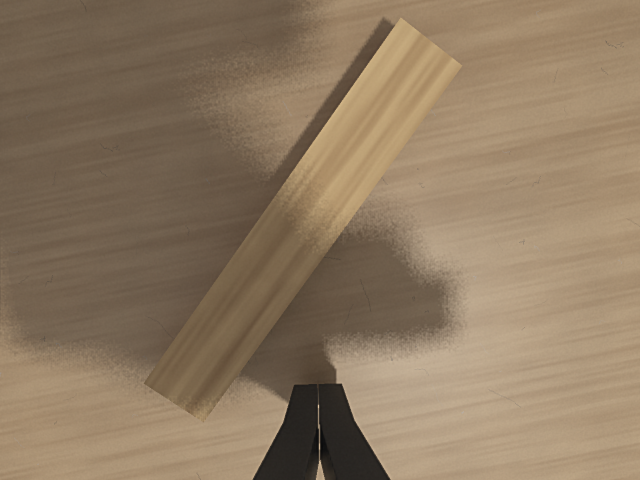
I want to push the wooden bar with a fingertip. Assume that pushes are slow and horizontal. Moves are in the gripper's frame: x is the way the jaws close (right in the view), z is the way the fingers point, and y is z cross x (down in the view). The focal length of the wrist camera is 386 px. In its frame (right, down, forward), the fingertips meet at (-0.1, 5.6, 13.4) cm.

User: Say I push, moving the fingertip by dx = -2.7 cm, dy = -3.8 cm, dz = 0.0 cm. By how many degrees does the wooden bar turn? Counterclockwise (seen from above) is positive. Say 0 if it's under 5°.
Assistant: -19

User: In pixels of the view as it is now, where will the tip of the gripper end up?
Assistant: (234, 295)

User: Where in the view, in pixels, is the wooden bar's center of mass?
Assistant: (297, 228)

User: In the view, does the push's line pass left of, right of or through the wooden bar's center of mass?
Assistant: Left of it
